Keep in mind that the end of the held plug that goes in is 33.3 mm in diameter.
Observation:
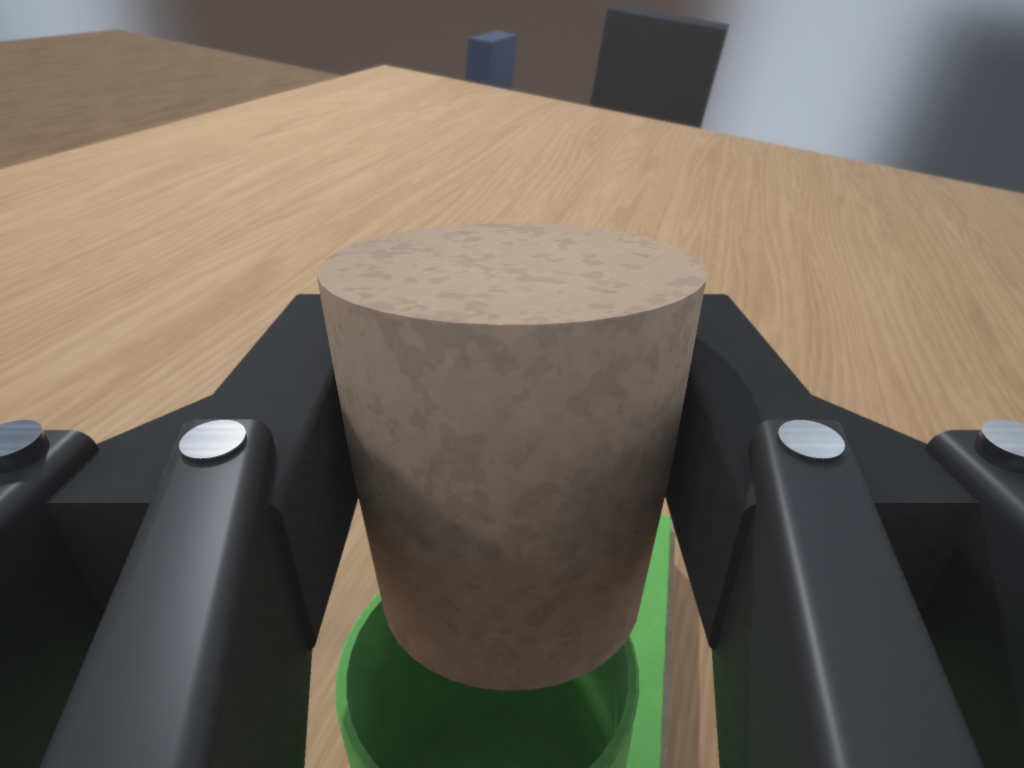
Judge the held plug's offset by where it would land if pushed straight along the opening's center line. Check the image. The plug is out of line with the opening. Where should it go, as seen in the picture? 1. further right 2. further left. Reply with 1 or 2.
2
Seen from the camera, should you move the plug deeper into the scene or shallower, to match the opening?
Shallower
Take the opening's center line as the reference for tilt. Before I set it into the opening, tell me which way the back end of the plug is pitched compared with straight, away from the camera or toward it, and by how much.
Away from the camera by 8°
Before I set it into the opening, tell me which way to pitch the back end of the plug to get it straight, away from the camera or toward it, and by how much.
Toward the camera by 8°
